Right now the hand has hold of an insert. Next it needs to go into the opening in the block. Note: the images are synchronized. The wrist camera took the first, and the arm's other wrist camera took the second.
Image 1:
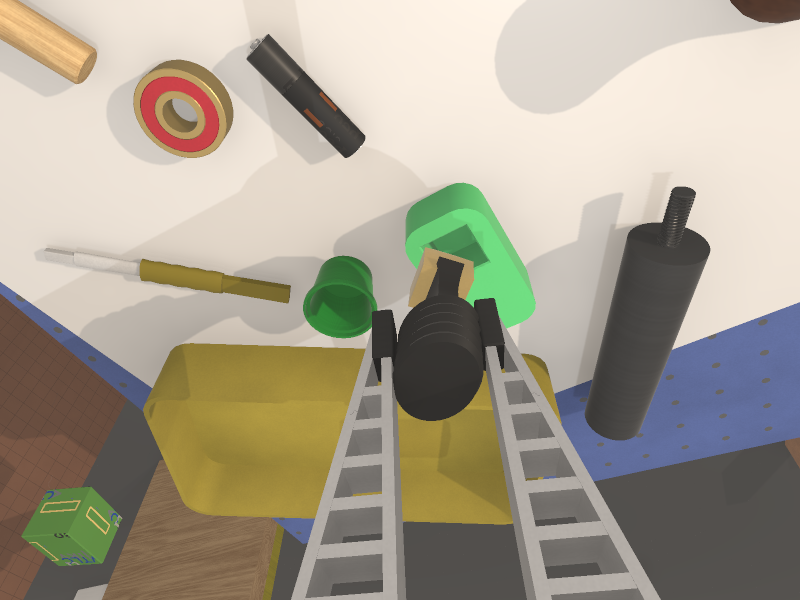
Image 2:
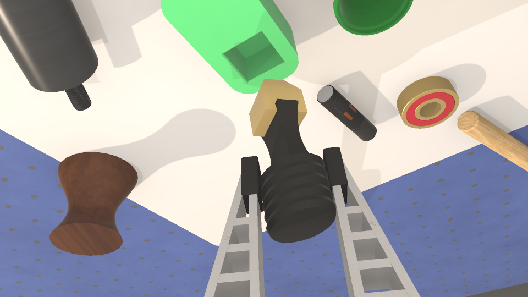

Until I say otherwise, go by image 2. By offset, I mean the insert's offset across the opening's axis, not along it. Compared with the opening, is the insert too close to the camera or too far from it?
Too far
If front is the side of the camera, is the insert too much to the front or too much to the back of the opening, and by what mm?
Too much to the back, 5.7 mm.
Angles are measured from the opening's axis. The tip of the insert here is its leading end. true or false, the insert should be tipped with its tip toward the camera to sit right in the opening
false
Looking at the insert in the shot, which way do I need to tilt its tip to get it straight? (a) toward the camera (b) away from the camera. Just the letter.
b
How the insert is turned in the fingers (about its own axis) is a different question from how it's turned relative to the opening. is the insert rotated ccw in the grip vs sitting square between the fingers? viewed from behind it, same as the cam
no
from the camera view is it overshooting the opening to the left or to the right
to the right
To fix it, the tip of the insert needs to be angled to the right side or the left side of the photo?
It needs to be angled to the right side.
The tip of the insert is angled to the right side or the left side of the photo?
It is angled to the left side.
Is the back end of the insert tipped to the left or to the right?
right
